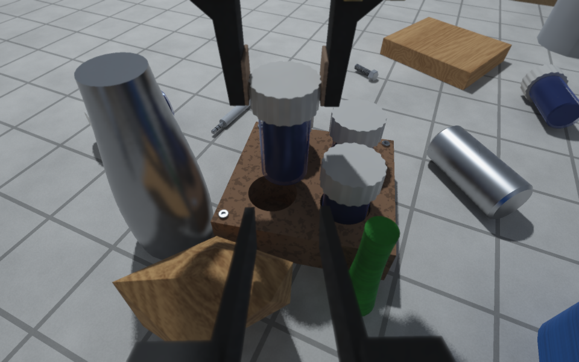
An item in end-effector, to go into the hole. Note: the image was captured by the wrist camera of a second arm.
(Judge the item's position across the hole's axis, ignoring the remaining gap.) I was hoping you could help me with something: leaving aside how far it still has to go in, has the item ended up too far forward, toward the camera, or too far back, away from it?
back

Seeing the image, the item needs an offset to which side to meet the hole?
The left

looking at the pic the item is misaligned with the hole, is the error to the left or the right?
to the right
